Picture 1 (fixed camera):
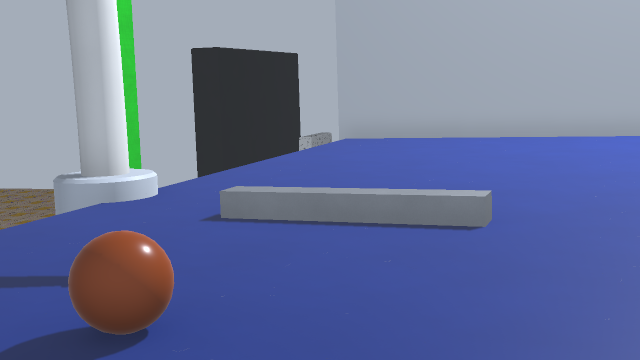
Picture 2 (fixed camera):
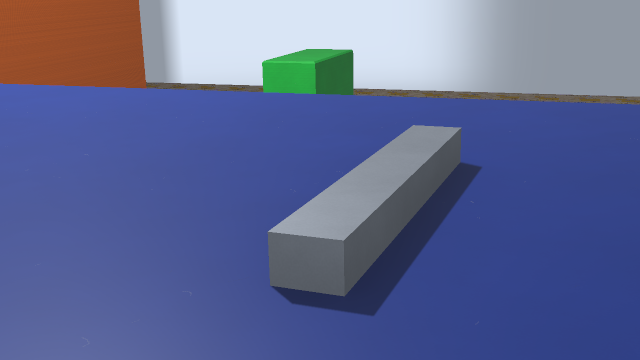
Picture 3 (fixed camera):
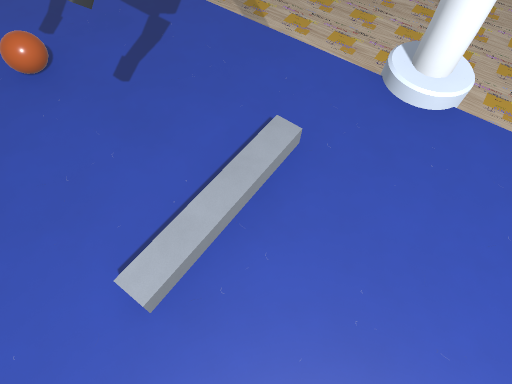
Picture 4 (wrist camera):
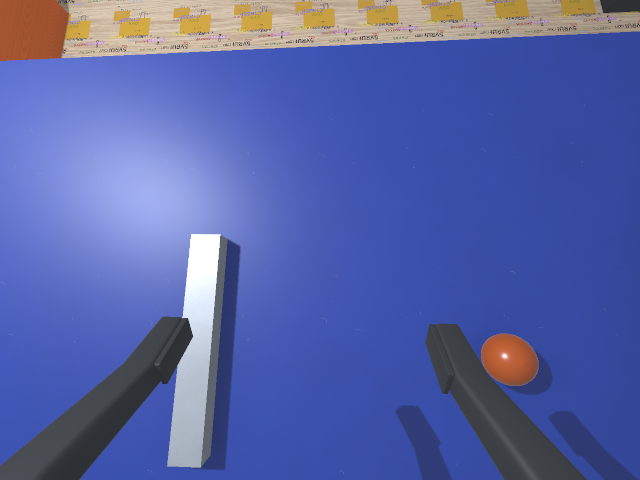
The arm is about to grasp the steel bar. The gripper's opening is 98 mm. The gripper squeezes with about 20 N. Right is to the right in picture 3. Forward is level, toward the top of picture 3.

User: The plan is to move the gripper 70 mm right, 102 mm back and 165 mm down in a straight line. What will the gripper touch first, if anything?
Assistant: The table
